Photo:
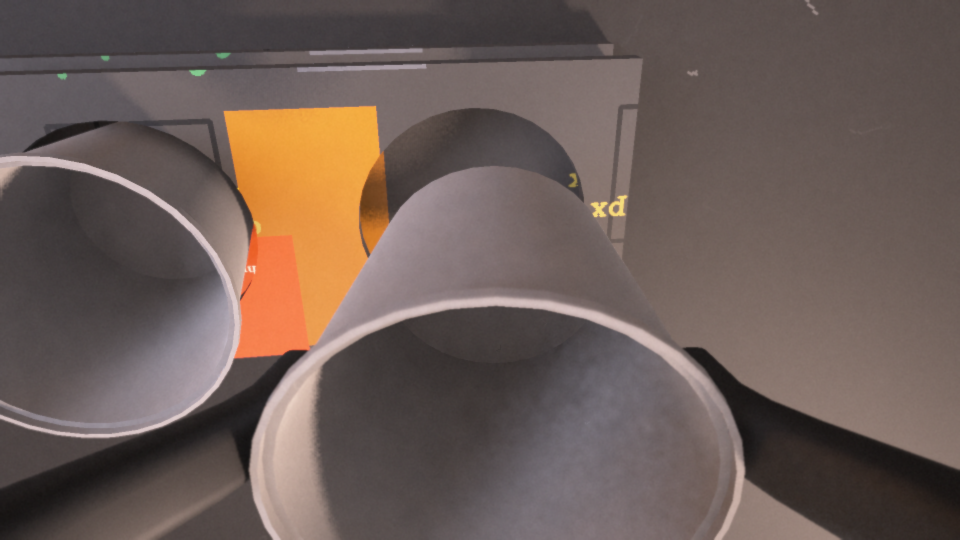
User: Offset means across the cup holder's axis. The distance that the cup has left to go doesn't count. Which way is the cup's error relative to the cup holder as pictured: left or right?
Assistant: Right
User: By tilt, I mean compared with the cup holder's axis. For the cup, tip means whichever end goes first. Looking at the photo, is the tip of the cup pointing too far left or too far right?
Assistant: It's pointing too far right.
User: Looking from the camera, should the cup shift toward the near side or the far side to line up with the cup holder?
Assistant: Far side
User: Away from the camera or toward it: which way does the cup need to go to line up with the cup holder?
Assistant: away
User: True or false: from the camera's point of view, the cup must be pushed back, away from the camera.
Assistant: True
